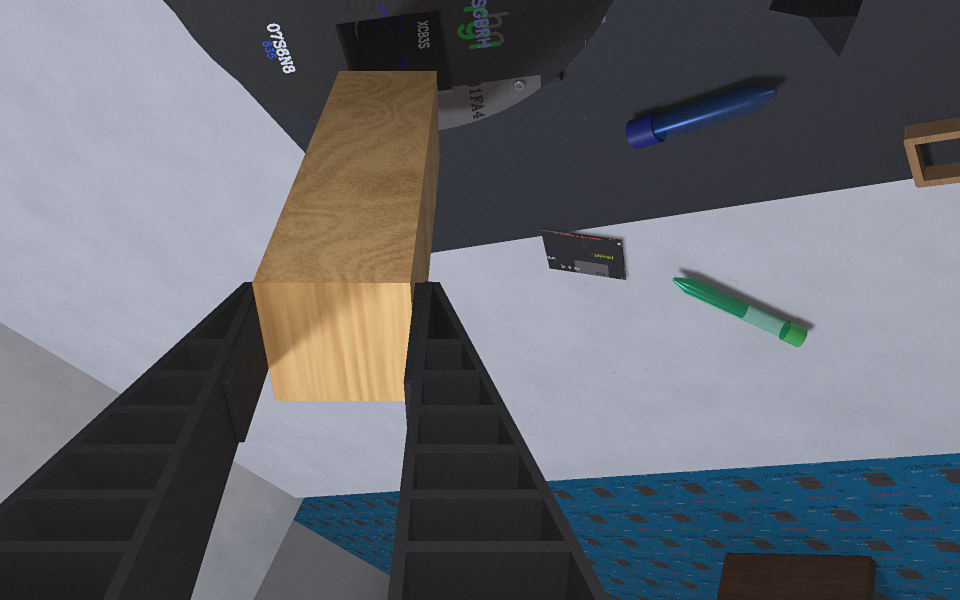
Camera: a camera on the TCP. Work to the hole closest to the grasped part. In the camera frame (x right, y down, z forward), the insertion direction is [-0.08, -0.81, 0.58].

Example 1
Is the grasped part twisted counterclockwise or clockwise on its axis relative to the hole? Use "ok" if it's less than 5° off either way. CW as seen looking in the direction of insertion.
Clockwise

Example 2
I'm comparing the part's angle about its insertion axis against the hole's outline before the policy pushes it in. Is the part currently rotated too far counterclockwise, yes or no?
No.

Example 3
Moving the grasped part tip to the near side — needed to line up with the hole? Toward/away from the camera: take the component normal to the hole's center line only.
Yes

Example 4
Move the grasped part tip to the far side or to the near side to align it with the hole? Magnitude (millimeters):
15 mm to the near side

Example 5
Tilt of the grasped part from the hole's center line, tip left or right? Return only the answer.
Right

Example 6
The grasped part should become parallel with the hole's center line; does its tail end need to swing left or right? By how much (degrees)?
5° right

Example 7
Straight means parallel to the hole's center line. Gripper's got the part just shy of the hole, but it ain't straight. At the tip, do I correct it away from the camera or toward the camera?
Toward

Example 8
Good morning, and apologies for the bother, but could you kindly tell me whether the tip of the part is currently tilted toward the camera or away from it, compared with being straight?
Away
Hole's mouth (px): [398, 59]
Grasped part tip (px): [391, 117]
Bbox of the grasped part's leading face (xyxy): [339, 71, 439, 160]
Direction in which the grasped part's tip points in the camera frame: [0.00, -0.58, 0.82]
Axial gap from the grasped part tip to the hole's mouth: 14 mm
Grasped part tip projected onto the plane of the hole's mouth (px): [390, 92]
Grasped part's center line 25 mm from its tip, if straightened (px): [392, 166]
